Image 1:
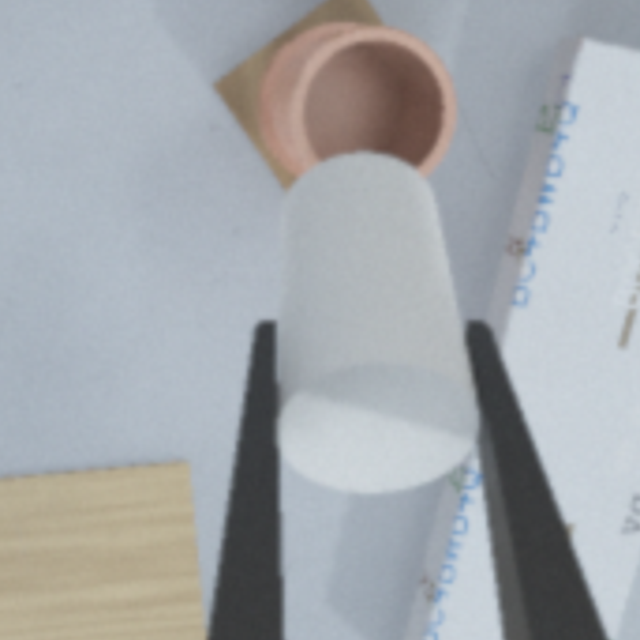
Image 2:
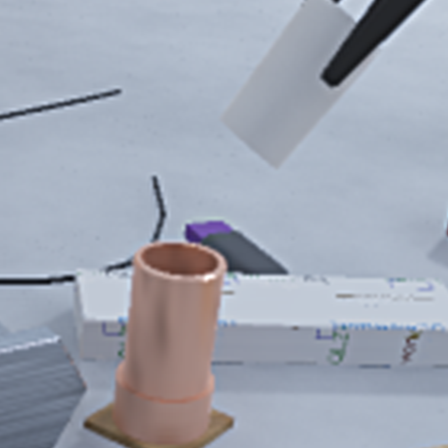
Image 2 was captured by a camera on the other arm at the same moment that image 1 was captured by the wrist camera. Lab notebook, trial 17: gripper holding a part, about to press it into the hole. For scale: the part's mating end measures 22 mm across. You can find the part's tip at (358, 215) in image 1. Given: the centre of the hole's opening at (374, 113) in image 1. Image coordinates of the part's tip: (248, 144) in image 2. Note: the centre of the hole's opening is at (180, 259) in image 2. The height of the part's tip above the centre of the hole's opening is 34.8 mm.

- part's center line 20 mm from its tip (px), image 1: (367, 321)
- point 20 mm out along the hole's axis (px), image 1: (395, 117)
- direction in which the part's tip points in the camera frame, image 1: [0.00, -0.75, 0.66]
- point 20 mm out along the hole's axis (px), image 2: (188, 190)
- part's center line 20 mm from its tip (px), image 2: (299, 79)
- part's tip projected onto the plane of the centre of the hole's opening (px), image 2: (229, 267)
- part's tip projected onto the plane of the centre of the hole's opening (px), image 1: (327, 191)
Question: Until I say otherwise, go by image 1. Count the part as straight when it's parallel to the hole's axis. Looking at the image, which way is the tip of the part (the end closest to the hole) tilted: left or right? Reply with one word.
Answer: right
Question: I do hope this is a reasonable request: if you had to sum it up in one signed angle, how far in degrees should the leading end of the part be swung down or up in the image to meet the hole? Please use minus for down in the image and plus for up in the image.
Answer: -34.5°
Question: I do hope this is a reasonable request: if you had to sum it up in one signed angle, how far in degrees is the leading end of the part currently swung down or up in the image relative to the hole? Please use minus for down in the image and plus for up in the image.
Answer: +34.5°
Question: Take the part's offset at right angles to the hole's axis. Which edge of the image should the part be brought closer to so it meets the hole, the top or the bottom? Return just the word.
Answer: top
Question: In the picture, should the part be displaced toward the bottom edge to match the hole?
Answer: No
